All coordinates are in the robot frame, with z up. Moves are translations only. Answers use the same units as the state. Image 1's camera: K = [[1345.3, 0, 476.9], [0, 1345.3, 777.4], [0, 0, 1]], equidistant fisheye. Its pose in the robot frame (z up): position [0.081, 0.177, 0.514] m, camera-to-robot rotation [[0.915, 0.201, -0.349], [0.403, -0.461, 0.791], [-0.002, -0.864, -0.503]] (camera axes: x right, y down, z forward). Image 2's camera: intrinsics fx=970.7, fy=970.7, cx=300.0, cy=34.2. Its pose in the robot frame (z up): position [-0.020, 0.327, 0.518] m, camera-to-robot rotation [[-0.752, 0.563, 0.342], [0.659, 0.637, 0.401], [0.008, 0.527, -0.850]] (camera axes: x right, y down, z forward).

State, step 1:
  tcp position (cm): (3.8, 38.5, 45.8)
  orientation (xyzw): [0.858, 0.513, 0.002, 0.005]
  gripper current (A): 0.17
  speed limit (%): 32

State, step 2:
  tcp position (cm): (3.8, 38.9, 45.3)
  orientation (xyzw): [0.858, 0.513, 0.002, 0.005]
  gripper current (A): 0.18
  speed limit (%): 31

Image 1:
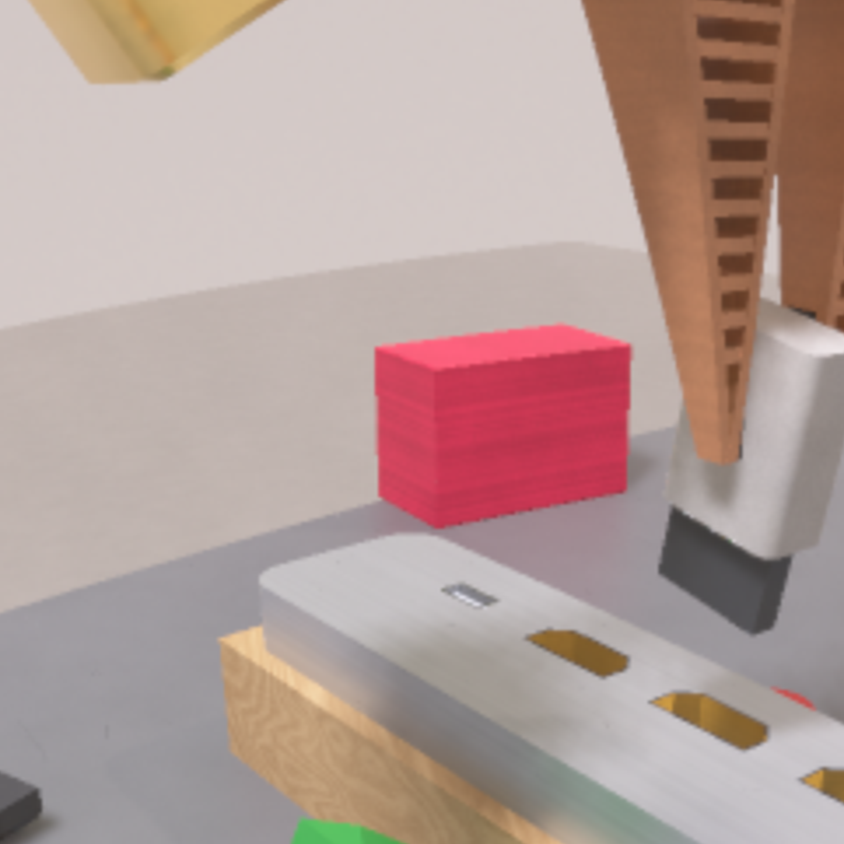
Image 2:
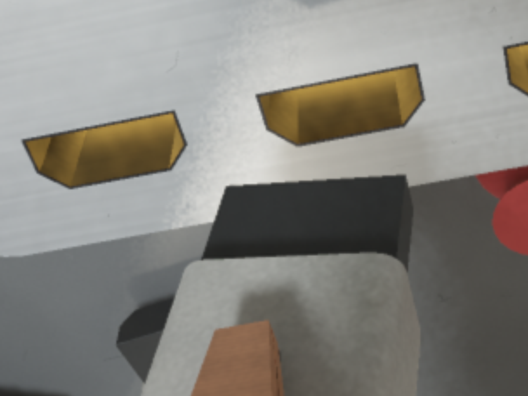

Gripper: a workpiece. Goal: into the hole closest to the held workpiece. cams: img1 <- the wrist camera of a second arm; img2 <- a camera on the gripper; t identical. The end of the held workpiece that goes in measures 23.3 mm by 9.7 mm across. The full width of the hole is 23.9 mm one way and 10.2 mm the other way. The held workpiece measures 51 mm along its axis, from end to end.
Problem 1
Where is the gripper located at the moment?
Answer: (3.8, 38.9, 45.3)
